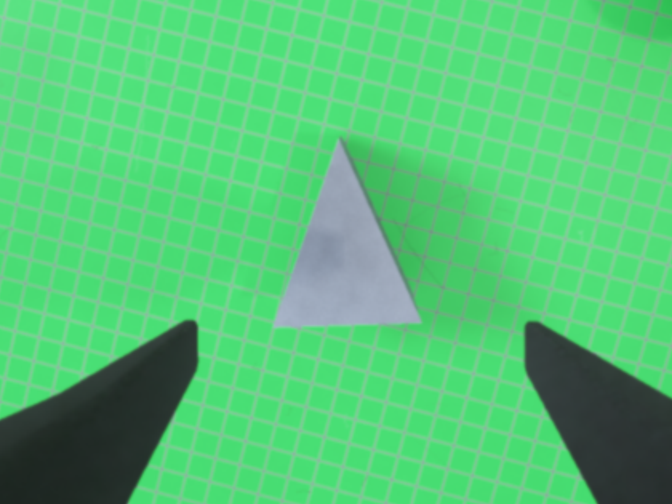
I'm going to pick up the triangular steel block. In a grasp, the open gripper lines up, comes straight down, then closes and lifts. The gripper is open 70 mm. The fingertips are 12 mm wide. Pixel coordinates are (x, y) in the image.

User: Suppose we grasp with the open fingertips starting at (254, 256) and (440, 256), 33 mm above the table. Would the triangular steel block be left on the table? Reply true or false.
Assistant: false
